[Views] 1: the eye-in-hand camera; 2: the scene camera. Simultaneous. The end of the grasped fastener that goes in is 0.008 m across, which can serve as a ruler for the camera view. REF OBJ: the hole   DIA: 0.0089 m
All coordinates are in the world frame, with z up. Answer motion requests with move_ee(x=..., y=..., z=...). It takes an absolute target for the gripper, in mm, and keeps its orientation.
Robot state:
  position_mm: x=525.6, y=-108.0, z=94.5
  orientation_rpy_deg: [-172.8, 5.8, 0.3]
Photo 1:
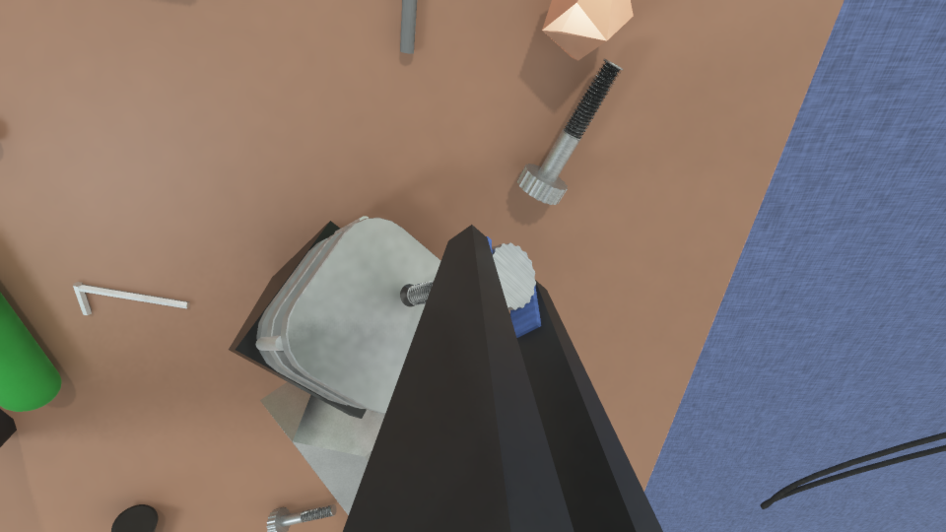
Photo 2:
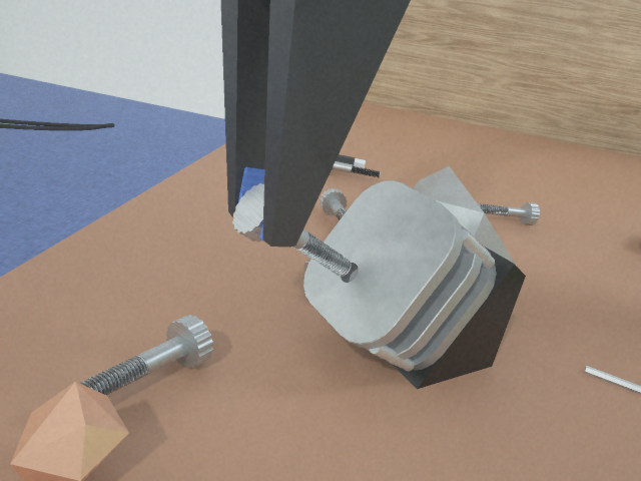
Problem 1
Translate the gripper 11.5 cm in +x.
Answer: move_ee(x=640.6, y=-108.0, z=94.5)
